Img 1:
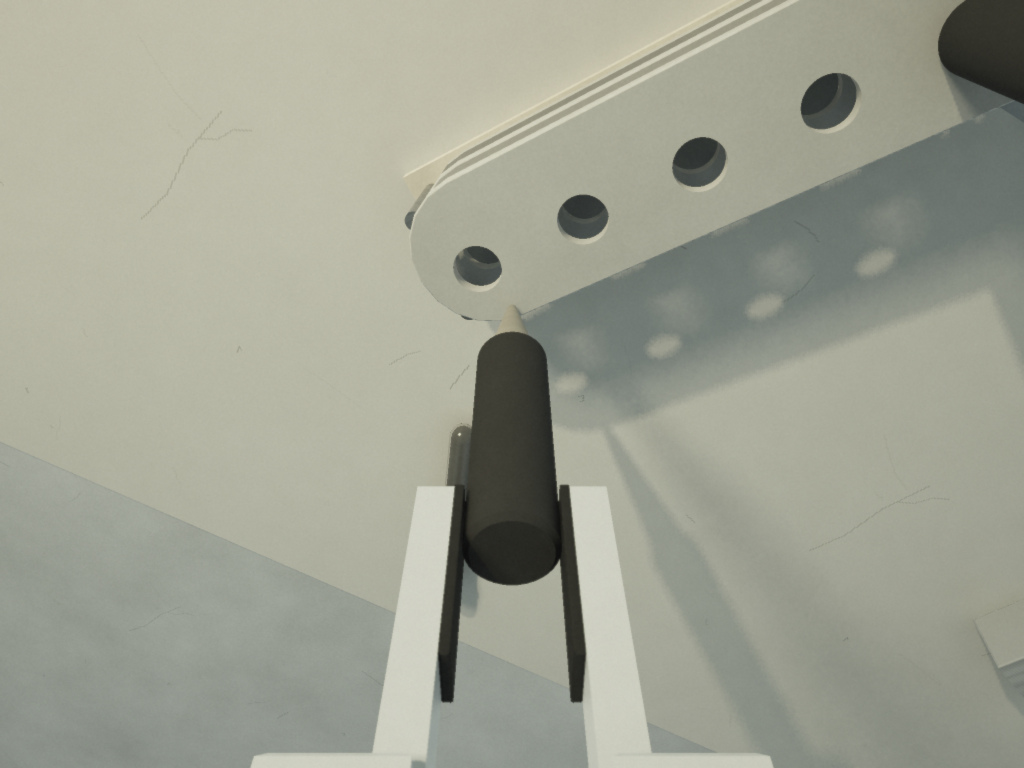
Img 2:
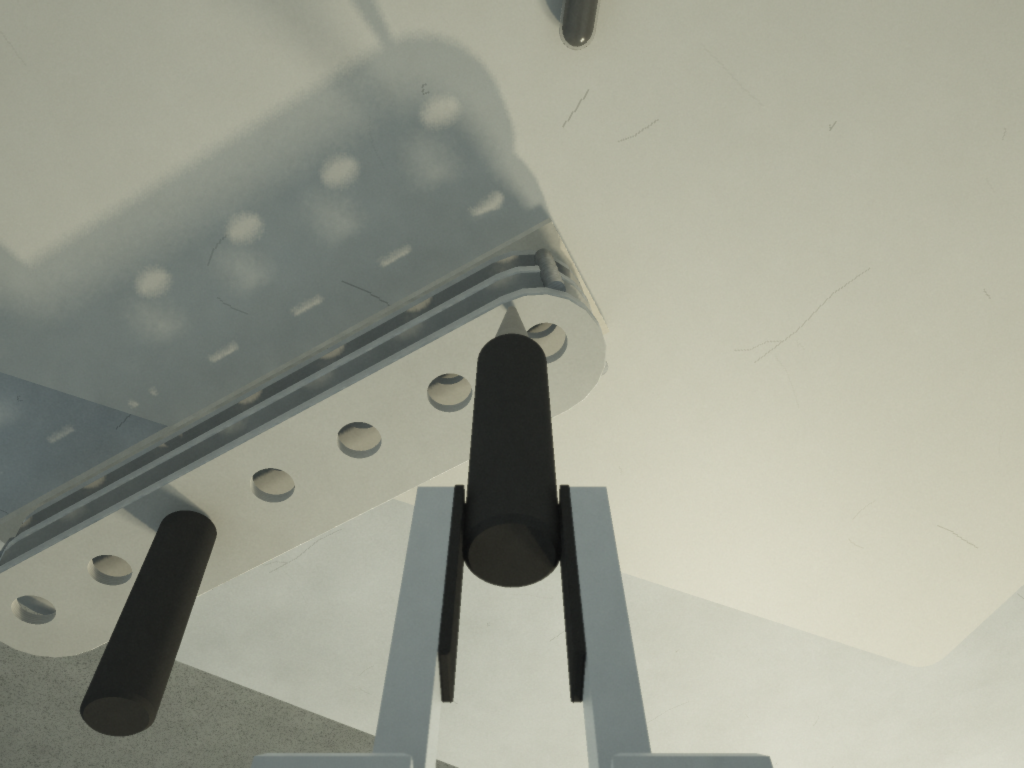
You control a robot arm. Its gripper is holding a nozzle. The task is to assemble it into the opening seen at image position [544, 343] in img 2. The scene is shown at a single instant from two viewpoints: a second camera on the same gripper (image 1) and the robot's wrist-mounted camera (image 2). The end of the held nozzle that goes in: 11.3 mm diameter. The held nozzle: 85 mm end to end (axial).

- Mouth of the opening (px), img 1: [477, 269]
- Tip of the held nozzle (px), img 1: [512, 308]
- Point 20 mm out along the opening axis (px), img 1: [464, 305]
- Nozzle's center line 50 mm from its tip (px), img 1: [512, 423]
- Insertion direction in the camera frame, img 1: [0.11, -0.52, 0.85]
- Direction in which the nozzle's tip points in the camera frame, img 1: [0.00, -0.52, 0.86]
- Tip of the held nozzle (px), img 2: [511, 310]
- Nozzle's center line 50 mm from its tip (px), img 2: [511, 425]
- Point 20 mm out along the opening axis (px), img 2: [557, 383]
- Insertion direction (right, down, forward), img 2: [-0.11, -0.51, 0.85]
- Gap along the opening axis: 0.3 mm
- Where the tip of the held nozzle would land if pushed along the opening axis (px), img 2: [511, 309]
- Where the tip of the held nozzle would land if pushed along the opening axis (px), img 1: [512, 308]

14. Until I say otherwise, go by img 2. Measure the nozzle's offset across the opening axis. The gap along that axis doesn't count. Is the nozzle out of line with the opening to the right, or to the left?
left

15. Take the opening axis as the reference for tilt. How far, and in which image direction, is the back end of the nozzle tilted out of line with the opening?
6° to the left

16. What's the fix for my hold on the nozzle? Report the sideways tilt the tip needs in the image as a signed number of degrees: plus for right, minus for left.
-6°

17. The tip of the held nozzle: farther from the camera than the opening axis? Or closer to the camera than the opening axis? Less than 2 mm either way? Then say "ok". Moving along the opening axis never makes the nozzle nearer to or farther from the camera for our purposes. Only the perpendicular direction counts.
Closer

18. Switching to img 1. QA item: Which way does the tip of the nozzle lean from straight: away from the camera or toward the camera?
The tip leans 2° away from the camera.

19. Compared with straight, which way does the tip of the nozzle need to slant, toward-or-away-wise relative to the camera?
Toward the camera
